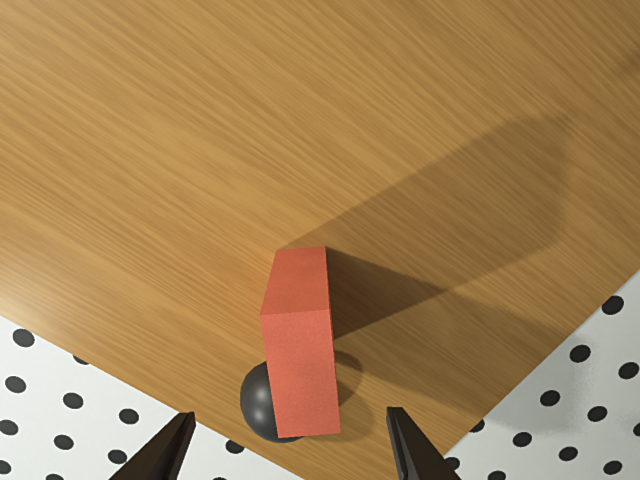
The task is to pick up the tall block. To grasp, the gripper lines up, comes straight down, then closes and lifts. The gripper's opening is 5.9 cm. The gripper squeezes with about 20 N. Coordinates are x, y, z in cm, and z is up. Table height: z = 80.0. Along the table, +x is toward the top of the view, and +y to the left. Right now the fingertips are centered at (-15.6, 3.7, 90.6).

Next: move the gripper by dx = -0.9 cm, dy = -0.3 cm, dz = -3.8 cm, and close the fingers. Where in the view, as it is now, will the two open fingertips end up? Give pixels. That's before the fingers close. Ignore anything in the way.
(232, 367) and (377, 363)

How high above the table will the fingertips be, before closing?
6.8 cm

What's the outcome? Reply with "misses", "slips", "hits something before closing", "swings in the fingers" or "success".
success

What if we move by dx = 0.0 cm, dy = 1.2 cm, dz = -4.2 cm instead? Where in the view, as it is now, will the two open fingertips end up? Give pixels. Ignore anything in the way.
(195, 342) and (340, 338)

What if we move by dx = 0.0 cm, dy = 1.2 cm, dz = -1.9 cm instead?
(177, 379) and (344, 375)

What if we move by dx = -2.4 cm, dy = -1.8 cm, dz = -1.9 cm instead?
(263, 432) and (421, 428)

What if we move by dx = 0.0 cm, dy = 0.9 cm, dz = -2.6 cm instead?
(191, 366) and (351, 362)
